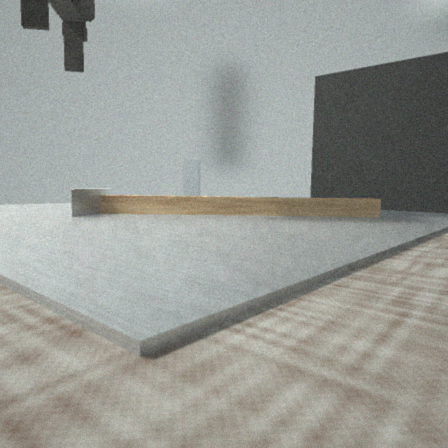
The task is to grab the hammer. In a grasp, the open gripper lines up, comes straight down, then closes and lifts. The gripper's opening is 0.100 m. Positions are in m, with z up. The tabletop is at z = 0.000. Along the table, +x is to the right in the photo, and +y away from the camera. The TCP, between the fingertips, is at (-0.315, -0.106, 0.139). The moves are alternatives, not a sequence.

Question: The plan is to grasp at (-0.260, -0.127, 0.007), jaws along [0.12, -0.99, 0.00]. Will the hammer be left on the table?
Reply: No.

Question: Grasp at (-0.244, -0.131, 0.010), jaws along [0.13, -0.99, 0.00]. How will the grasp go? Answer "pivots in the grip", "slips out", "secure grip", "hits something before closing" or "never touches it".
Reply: secure grip

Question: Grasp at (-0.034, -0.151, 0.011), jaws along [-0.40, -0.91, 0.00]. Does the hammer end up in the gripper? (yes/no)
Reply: no

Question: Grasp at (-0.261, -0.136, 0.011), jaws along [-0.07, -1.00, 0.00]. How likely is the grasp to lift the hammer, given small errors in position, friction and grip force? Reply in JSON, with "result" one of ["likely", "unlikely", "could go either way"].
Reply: {"result": "likely"}

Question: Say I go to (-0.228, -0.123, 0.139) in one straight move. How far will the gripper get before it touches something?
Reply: All the way

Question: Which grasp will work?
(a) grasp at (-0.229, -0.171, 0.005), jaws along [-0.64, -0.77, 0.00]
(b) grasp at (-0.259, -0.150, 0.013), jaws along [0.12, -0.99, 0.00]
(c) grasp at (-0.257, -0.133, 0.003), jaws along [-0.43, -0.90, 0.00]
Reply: (c)

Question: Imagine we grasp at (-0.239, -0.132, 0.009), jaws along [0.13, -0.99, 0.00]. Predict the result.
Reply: It's held firmly, and lifts cleanly.

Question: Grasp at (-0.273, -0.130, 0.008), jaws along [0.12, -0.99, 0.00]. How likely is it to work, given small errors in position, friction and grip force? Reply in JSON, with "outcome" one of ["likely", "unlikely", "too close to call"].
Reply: {"outcome": "likely"}
